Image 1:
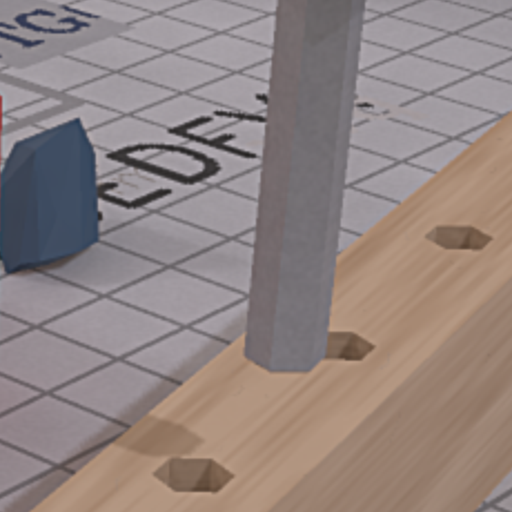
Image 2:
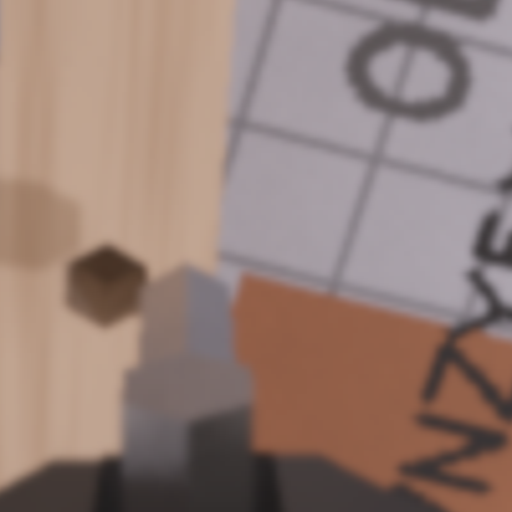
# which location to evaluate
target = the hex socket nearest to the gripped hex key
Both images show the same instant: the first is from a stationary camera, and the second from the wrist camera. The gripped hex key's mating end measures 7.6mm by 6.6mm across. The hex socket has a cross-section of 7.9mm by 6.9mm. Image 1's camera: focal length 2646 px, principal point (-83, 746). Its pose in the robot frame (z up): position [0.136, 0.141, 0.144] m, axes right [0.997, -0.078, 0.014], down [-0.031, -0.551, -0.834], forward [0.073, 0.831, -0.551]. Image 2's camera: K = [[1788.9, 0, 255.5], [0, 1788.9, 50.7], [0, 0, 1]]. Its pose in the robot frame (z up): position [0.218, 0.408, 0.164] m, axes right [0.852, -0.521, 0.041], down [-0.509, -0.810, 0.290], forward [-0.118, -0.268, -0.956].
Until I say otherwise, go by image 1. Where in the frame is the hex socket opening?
(193, 475)
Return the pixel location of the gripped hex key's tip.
(284, 360)
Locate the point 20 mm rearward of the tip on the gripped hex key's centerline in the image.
(305, 150)
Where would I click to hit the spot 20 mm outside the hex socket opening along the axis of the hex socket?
(209, 276)
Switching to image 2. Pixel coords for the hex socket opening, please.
(105, 286)
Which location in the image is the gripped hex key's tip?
(185, 306)
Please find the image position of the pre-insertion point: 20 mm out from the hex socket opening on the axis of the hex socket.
(94, 402)
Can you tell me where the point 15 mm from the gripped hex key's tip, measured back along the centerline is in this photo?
(186, 398)
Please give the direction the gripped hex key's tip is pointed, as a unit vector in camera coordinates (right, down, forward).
[-0.04, -0.28, 0.96]
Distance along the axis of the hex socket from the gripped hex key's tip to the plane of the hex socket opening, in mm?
11.8 mm
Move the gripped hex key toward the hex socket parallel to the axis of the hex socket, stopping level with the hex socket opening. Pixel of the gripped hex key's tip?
(185, 244)
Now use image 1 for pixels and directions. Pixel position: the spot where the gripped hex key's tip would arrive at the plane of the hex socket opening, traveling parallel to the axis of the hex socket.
(272, 474)
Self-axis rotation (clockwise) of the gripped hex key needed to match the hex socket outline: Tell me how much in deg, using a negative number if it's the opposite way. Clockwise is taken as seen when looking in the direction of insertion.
+4
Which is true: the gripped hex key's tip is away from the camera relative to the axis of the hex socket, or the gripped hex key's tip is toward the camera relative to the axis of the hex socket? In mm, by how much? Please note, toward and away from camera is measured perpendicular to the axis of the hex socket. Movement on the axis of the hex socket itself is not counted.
1.3 mm away
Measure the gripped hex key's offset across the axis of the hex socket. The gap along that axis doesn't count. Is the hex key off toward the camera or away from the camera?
away from the camera
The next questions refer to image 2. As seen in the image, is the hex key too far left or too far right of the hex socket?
Too far right
